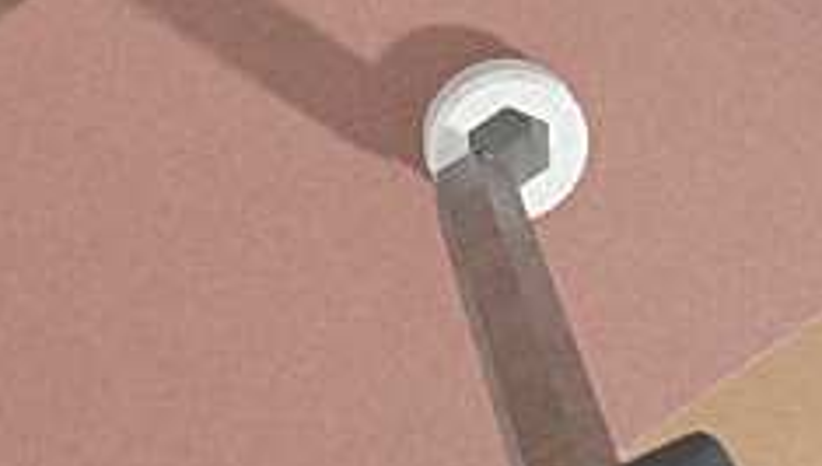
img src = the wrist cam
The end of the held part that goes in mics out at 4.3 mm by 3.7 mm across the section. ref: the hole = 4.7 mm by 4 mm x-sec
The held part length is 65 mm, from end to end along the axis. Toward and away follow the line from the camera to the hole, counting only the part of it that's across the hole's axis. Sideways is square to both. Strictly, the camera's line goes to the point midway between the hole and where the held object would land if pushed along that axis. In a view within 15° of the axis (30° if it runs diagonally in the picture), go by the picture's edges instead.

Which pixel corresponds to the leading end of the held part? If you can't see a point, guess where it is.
[473, 189]
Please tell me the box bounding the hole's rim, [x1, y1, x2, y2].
[467, 107, 550, 191]
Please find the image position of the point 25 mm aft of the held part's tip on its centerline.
[545, 406]
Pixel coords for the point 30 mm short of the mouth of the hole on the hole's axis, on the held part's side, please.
[648, 424]
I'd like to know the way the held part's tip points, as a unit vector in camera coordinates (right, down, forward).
[-0.05, -0.19, 0.98]
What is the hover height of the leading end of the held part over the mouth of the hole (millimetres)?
0 mm
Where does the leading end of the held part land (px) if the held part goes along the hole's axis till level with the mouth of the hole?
[472, 187]
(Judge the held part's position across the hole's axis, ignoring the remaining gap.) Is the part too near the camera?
No
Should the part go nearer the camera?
Yes
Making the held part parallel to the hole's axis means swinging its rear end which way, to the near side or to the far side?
Far side
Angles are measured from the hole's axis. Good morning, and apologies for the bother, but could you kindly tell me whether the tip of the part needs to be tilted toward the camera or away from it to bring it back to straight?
Toward
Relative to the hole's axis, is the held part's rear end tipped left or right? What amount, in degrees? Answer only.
Left, 2 deg
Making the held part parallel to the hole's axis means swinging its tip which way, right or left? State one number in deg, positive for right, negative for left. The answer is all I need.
-2
